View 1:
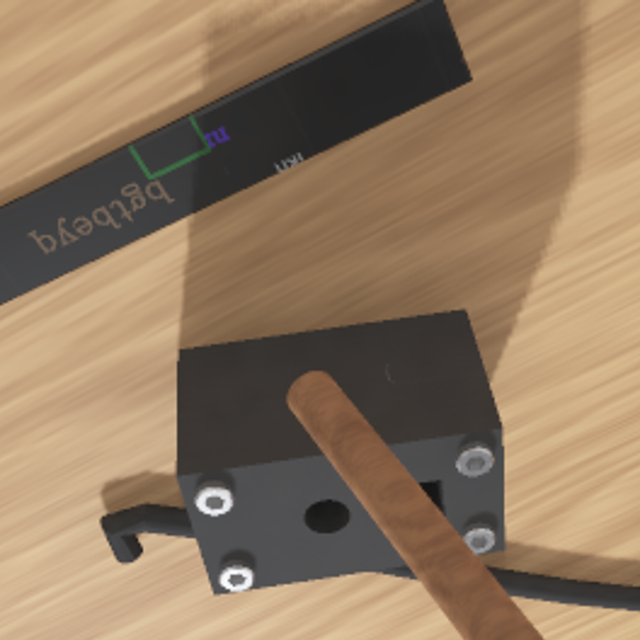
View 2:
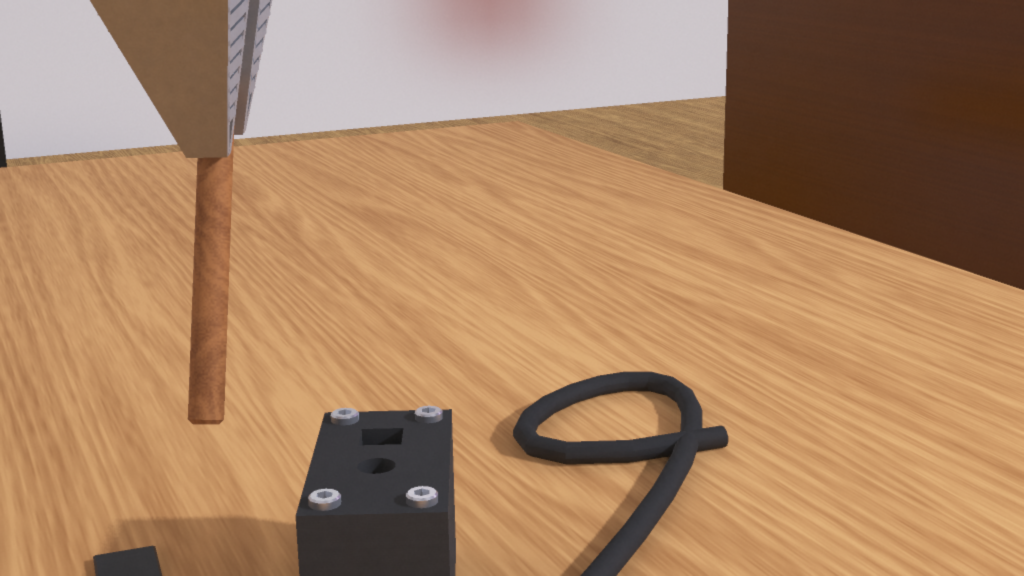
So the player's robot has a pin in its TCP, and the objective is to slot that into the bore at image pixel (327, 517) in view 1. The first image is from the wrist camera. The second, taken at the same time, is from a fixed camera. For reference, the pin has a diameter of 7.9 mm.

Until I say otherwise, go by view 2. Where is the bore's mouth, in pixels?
[376, 465]
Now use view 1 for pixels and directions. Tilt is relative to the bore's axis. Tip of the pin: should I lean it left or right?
Right.
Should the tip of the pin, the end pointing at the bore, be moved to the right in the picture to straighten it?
Yes
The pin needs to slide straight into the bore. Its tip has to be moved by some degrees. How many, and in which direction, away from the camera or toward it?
2 degrees, away from the camera.
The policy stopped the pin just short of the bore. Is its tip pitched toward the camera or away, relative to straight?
Its tip is pitched toward the camera.
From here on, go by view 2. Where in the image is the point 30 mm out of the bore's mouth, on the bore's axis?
[370, 337]
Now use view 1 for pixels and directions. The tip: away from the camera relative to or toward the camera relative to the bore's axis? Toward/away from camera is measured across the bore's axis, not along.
toward
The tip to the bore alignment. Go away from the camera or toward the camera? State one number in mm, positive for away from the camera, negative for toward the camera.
37.2
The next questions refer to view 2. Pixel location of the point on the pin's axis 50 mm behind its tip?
[213, 199]
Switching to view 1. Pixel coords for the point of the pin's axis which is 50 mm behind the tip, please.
[477, 606]
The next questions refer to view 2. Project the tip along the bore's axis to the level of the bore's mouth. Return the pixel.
[209, 468]
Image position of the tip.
[205, 424]
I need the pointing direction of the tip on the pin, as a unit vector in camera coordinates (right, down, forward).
[-0.02, 1.00, -0.08]
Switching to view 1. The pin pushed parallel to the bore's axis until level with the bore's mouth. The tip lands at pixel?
[302, 349]
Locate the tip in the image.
[307, 389]
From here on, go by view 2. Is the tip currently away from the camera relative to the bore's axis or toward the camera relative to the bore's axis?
away
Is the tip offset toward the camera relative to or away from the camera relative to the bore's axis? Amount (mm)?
away, 6.7 mm
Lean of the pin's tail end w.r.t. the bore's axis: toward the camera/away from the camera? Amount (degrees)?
away, 20 degrees
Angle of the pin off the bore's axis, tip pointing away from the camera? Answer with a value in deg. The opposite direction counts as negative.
-20
